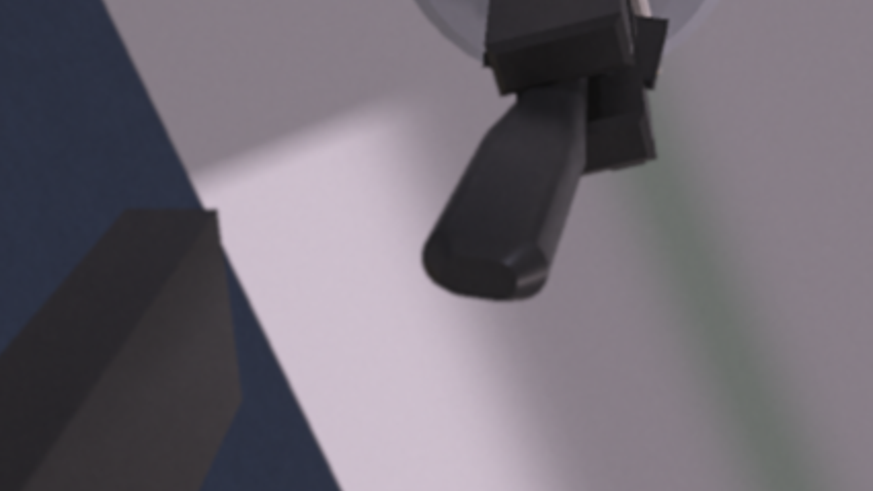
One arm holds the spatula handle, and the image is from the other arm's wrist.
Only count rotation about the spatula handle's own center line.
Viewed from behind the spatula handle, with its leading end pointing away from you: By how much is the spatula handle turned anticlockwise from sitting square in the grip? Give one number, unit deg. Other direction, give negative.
19
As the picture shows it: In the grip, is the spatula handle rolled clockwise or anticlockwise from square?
clockwise
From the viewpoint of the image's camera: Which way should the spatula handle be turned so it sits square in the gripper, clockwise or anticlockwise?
anticlockwise
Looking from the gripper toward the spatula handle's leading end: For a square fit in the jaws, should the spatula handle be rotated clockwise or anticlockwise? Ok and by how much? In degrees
clockwise, 19°
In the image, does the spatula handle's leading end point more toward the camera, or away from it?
toward
